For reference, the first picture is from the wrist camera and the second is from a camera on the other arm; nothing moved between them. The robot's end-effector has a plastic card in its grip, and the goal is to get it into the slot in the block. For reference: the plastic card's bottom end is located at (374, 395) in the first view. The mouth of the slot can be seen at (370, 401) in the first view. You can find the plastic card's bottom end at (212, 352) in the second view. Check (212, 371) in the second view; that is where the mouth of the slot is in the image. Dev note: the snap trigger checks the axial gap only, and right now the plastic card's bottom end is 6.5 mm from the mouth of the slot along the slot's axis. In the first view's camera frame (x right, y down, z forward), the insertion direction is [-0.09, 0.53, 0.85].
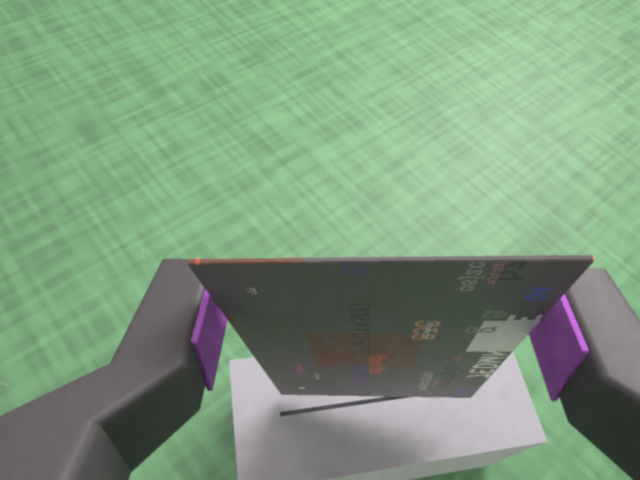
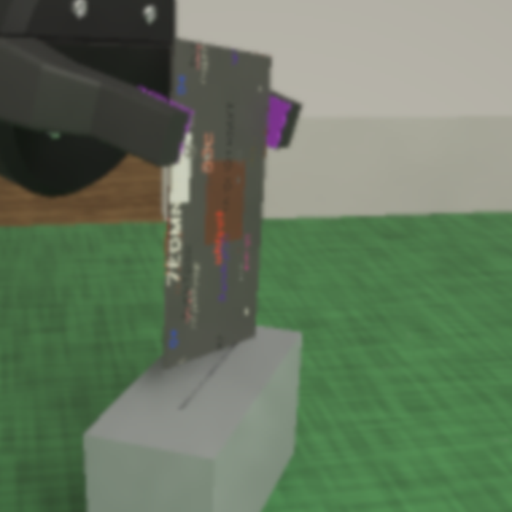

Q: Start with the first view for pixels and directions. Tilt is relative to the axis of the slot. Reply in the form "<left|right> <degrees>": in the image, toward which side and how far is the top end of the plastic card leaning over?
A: left 9.9

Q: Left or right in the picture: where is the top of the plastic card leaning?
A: Left
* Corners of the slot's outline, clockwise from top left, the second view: (236, 339), (240, 340), (183, 408), (179, 407)
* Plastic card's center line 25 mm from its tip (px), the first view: (375, 373)
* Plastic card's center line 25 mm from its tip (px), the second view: (216, 269)

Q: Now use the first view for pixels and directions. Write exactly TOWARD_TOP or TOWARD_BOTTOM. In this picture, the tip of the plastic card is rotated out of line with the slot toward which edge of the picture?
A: TOWARD_TOP
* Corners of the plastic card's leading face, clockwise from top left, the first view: (286, 392), (465, 394), (465, 398), (286, 395)

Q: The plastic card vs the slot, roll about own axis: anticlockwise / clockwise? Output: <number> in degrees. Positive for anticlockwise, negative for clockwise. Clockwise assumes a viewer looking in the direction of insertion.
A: -11.3

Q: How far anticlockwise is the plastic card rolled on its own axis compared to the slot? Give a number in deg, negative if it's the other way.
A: -11.3
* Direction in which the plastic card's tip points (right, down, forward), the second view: [-0.05, 0.95, 0.31]
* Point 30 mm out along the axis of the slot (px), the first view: (392, 368)
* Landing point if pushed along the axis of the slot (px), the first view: (370, 401)
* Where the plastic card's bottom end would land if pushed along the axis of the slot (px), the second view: (212, 371)

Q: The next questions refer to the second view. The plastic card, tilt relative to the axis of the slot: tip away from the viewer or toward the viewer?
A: Toward
